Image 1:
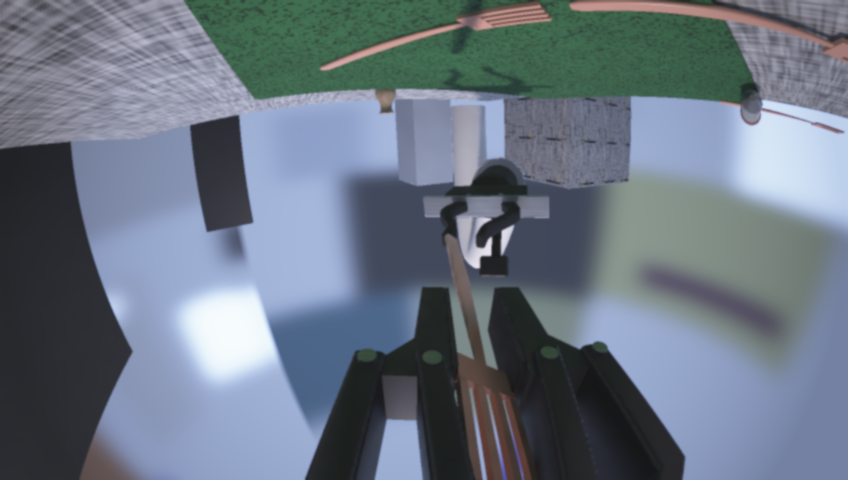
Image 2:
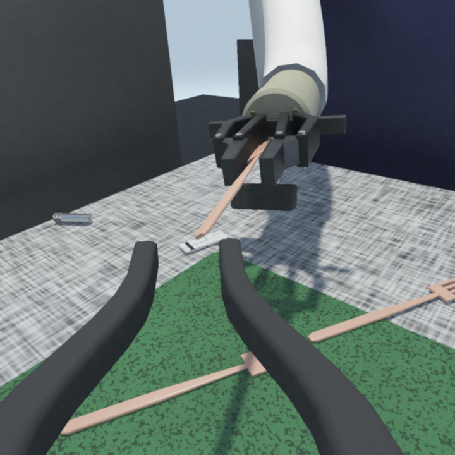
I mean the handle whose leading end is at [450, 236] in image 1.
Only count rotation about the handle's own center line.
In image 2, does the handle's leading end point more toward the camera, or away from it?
toward
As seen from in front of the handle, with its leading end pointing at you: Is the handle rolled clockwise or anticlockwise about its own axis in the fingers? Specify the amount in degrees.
anticlockwise, 30.4°
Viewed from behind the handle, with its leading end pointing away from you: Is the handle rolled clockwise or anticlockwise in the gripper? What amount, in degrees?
clockwise, 30.4°
